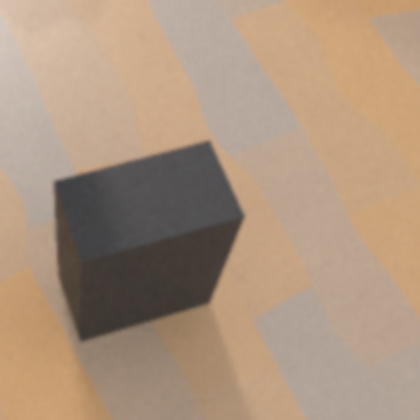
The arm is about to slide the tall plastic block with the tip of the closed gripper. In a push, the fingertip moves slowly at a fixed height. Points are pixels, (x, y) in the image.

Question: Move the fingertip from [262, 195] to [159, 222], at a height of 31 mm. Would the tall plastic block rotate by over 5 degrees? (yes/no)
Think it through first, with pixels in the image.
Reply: In the image, it goes mostly left.
The center of mass is at [140, 248].
The push's line passes above the center of mass.
Pushing left, above the center of mass, turns it counterclockwise.
Answer: yes
